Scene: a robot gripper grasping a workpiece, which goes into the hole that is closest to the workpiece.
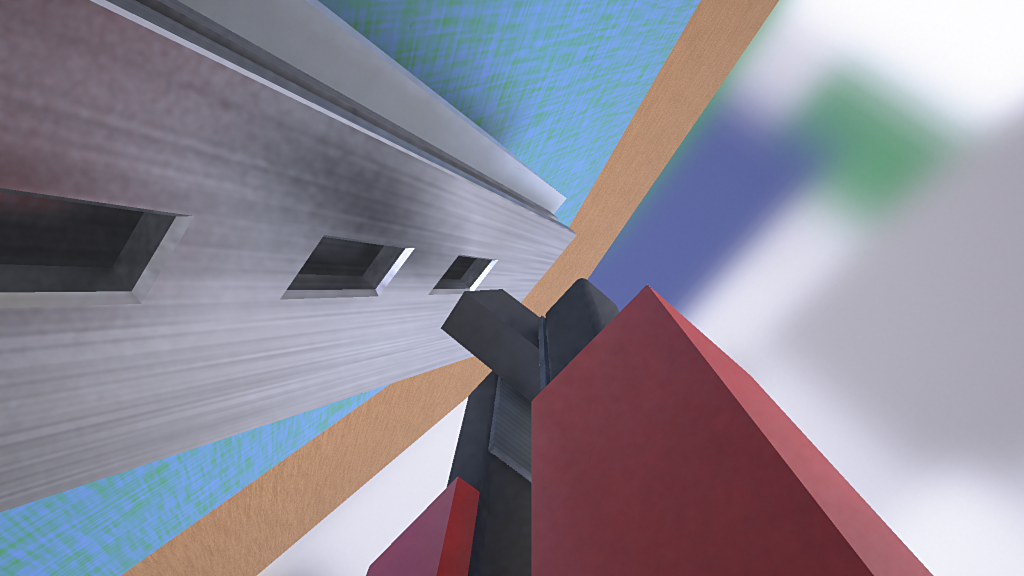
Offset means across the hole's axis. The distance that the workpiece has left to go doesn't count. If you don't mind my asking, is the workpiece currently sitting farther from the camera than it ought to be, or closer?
closer

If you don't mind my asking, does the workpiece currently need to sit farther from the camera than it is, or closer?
farther

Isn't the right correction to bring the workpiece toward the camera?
No

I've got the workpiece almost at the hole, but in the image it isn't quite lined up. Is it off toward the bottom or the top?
bottom

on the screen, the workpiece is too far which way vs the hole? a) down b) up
a

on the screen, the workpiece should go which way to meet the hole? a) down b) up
b

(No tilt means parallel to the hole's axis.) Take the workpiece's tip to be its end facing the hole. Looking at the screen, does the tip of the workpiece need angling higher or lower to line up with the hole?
Higher

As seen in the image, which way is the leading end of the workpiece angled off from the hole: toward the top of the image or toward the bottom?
bottom
